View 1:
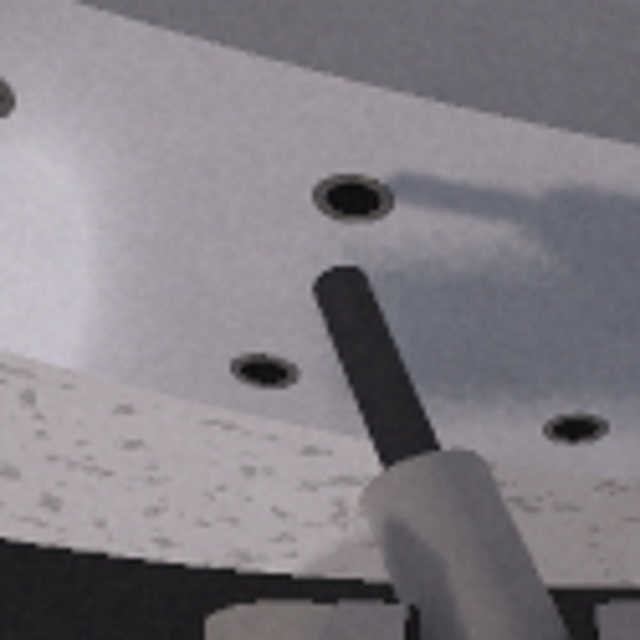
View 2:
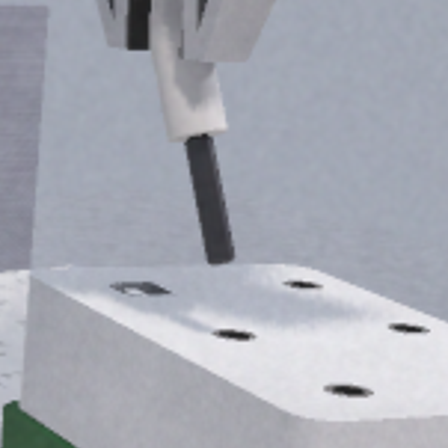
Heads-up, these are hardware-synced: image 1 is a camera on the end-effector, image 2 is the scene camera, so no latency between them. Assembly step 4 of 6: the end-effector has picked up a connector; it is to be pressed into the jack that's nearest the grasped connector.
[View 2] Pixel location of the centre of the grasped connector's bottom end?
(222, 264)

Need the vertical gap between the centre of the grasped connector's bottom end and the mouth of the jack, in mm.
10.6 mm

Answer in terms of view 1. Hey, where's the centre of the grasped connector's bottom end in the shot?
(337, 277)

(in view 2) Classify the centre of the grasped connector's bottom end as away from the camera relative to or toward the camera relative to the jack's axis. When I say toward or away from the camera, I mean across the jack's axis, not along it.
toward

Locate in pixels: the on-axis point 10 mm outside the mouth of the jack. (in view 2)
(240, 265)

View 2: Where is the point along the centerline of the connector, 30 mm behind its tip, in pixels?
(181, 51)

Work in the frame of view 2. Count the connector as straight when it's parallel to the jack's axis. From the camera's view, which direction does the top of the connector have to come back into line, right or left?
Right

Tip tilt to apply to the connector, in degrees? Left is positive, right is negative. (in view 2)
+16°

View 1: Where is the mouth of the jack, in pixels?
(353, 199)

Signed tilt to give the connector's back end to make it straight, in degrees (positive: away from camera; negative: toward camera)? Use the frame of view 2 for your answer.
-14°

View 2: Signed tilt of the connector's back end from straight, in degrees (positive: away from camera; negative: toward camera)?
+14°

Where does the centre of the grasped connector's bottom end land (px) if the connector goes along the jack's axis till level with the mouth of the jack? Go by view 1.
(347, 165)

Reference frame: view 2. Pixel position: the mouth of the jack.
(234, 335)

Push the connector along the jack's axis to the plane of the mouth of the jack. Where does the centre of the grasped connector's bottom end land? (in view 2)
(215, 338)

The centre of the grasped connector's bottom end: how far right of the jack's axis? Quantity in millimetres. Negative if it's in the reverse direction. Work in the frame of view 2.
-2.6

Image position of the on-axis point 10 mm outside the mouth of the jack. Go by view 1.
(344, 302)
